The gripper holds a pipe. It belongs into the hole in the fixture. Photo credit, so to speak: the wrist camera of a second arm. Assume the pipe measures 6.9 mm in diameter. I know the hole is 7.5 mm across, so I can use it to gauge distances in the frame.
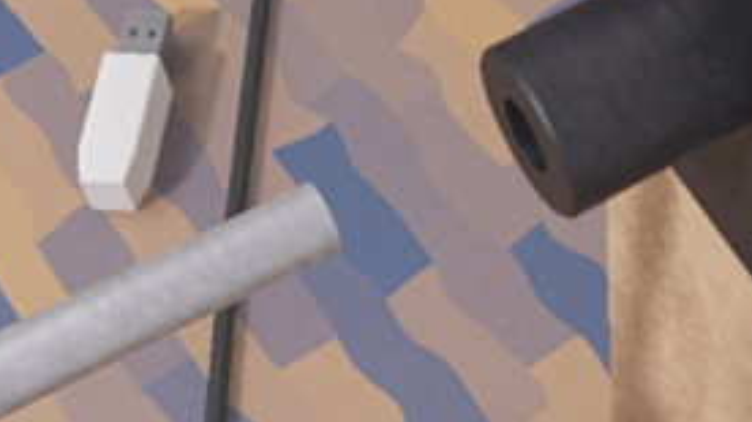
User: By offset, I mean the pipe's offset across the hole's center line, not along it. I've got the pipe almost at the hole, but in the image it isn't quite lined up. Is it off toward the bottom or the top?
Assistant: top
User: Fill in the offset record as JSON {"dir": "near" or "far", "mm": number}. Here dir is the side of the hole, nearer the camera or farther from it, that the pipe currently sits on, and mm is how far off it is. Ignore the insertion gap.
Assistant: {"dir": "far", "mm": 12.3}
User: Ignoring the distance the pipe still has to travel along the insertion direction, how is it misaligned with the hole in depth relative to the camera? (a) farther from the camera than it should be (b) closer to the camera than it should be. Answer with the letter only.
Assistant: a
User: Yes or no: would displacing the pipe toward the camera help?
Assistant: Yes
